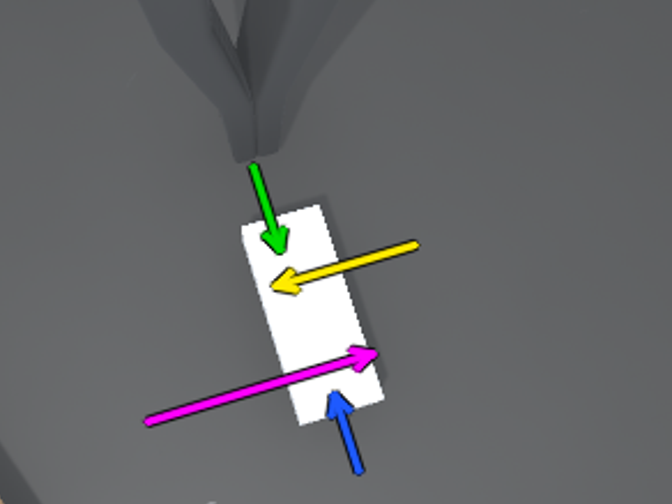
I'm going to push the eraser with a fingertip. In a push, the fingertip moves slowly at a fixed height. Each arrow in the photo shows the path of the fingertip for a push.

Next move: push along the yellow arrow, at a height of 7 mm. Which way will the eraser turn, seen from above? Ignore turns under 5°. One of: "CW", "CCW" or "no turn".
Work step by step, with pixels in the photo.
The push goes from (415, 245) to (276, 286).
In the photo, it goes mostly left.
The center of mass is at (309, 315).
The push's line passes above the center of mass.
Pushing left, above the center of mass, turns it counterclockwise.
Answer: CCW
